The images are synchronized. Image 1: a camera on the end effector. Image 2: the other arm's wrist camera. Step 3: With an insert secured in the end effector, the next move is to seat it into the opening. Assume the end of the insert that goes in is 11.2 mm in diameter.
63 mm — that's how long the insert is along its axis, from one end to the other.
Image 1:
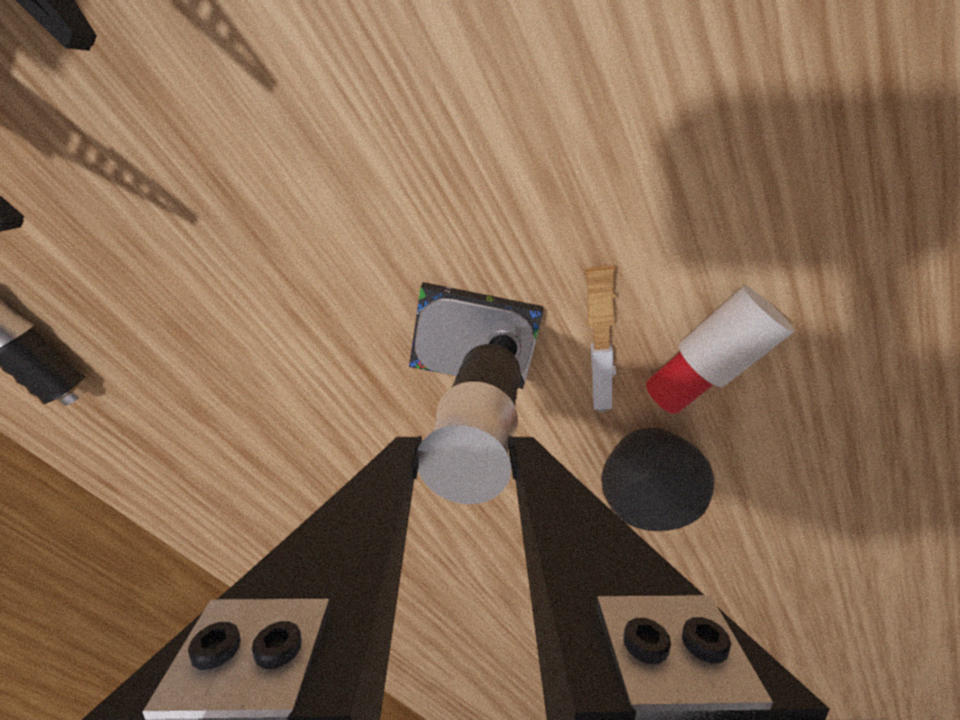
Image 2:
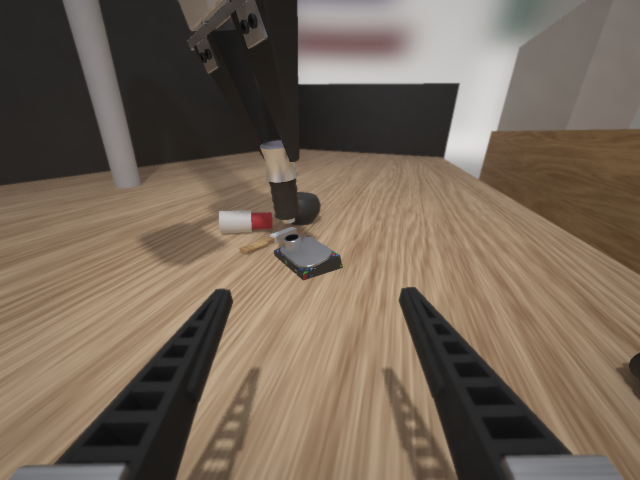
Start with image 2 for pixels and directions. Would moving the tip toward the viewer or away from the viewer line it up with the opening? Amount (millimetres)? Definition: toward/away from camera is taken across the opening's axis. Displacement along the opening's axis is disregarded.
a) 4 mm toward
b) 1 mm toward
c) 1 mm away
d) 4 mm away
d

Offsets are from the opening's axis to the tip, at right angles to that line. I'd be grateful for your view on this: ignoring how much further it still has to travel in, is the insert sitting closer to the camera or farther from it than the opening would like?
closer

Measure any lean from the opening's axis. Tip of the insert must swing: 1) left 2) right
2

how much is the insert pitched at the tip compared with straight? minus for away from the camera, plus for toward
-4.7°

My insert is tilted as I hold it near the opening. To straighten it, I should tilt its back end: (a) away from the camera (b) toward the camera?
a

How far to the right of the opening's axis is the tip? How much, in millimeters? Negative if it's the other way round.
0
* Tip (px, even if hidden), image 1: (493, 363)
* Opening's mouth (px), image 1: (502, 348)
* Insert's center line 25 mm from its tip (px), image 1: (483, 395)
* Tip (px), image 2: (288, 220)
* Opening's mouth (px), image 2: (291, 237)
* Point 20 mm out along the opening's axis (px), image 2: (287, 217)
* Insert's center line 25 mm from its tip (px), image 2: (284, 193)
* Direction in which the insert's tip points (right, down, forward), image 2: [0.07, 0.83, 0.55]
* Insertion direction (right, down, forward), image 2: [0.14, 0.86, 0.49]
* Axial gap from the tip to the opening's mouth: 19 mm
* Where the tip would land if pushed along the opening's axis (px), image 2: (292, 239)
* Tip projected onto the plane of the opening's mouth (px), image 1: (494, 344)
